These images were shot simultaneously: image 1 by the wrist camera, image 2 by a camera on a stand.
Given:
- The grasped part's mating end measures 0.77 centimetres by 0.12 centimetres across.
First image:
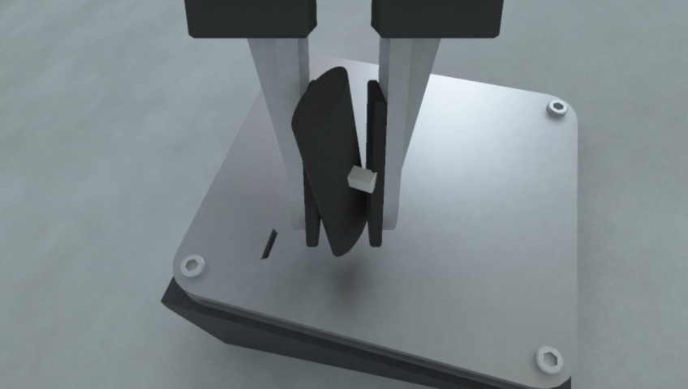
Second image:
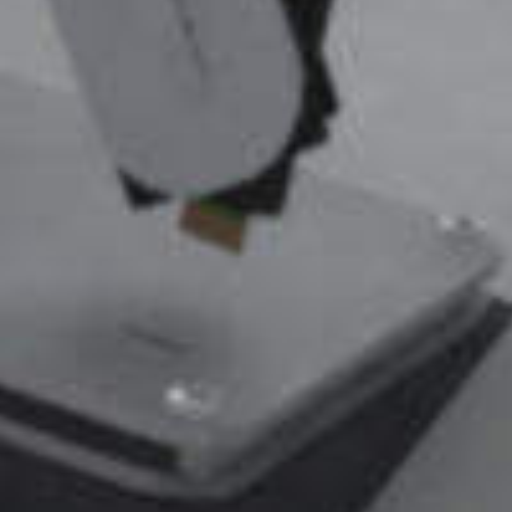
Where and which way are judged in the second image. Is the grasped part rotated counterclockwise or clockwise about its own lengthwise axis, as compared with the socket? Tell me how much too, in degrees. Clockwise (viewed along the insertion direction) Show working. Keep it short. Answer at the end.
Across its tip, its midline runs from (182, 228) to (242, 254)
Matched to the socket, that would run from (179, 230) to (246, 252)
So it's rolled about 10° clockwise
So: 10° clockwise
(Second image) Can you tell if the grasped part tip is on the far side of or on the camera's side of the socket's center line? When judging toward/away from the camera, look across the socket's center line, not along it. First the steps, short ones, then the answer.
The second image: tip at (212, 241), socket at (159, 340)
The first image: tip at (353, 240), socket at (269, 244)
Let g be the gap along the axis, d the offset away from the second image's camera, and s the offset to the right in the second image
s ≈ 2.5 mm
In the second image it looks 10.6 mm out along the axis: 0.95 g + 0.33 d = 10.6
In the first image it looks 16.7 mm across the axis (right is positive): 0.94 d - 0.33 s = 16.7
Solving: g = 4.7 mm, d = 18.6 mm
So: Far side
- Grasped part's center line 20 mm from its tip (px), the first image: (340, 186)
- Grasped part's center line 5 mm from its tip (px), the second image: (223, 195)
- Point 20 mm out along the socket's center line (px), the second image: (213, 140)
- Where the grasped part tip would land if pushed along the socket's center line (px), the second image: (200, 286)
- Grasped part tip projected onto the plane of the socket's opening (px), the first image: (353, 249)
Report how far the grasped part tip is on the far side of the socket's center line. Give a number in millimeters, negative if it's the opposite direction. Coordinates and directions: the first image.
-5.3
